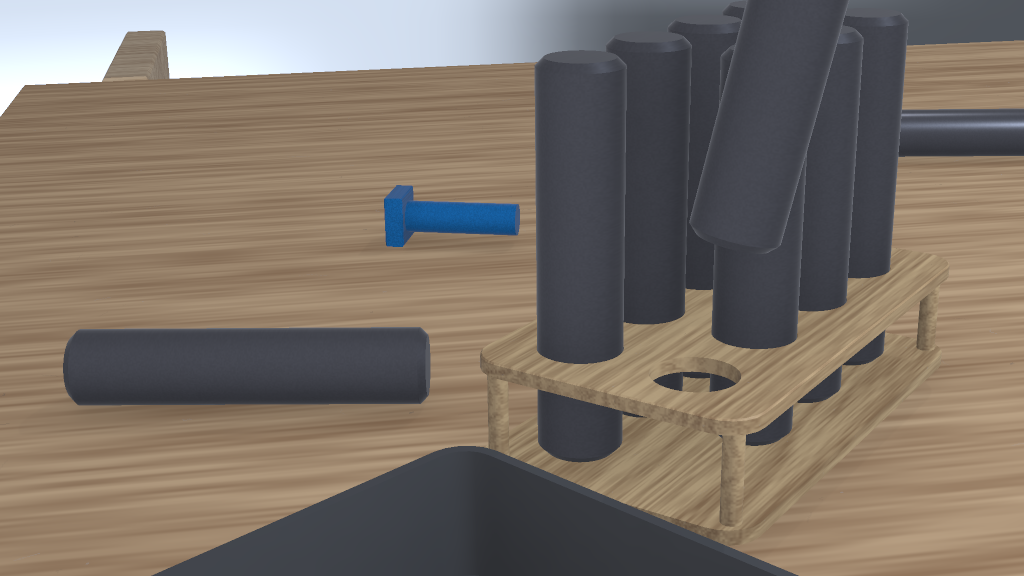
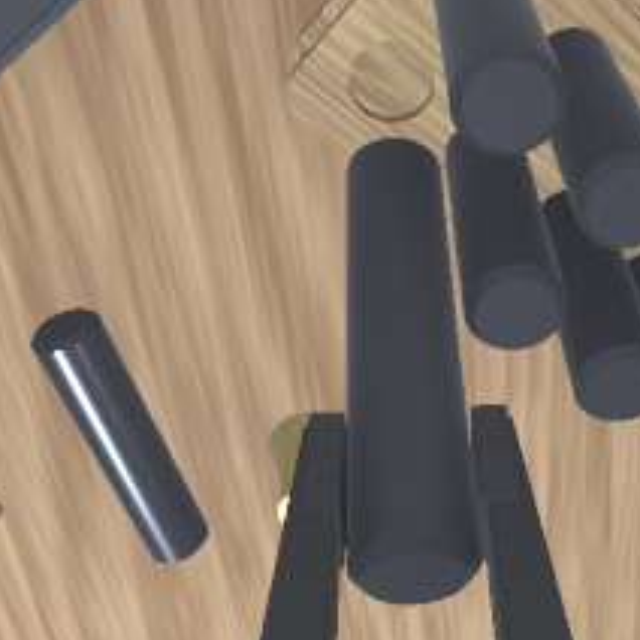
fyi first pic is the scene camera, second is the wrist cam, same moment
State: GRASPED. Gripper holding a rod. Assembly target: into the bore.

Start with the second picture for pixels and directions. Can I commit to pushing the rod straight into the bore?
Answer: No. Tilt the rod's back end 13° toward the viewer, pivoting on its tip. Shift the rod 7.6 mm toward the viewer. Then push it straight in.
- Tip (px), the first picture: [732, 241]
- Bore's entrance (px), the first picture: [694, 374]
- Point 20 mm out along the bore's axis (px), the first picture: [697, 291]
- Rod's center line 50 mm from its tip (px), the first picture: [792, 17]
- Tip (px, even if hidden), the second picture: [393, 169]
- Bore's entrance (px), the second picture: [391, 82]
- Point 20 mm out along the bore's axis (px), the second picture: [392, 116]
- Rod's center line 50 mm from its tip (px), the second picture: [403, 345]
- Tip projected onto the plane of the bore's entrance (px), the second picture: [392, 111]
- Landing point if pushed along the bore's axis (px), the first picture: [727, 372]

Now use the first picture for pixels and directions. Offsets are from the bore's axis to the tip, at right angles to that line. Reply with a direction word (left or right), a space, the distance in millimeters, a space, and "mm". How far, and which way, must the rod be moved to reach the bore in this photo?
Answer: left 7.4 mm
